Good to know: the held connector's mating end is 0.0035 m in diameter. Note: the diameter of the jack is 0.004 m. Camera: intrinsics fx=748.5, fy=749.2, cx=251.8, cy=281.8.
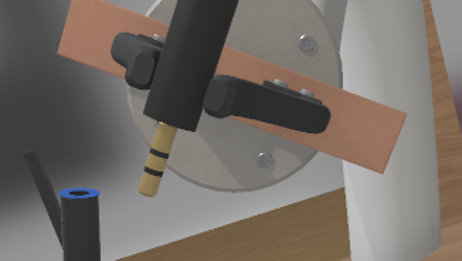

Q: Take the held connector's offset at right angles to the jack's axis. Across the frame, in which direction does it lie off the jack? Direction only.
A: right
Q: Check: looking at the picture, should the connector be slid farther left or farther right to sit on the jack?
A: Farther left
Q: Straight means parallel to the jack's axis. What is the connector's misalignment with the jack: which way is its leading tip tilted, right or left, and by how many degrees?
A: Left, 18 degrees
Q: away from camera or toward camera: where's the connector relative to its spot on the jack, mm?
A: toward camera, 9.3 mm
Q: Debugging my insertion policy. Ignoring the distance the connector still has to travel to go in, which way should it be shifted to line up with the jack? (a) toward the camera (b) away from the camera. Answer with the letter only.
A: b
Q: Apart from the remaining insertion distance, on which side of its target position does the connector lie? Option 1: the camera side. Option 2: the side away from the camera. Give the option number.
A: 1
